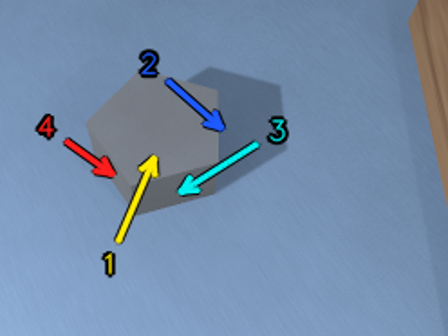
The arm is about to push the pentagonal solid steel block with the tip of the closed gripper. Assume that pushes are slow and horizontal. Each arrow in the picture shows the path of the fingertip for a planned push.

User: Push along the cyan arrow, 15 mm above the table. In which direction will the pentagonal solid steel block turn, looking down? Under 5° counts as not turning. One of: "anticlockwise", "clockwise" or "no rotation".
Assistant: clockwise
